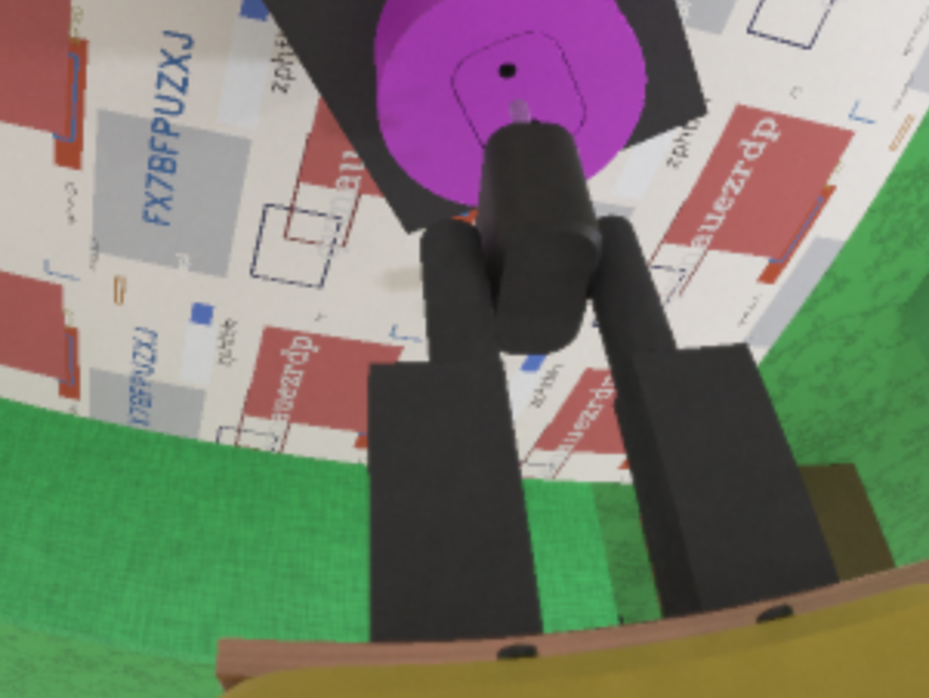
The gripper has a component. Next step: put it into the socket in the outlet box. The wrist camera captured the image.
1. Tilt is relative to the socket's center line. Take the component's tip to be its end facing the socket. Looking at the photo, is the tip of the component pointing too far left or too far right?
It's pointing too far right.

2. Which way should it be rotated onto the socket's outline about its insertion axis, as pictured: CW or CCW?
CCW

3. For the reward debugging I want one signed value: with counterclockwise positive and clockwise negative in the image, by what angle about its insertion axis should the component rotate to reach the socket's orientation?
27°

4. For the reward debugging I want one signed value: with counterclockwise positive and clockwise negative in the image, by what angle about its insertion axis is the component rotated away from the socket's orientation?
-27°

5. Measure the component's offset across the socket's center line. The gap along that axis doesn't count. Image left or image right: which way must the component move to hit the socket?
Image right

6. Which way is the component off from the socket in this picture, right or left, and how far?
Left, 4.3 mm
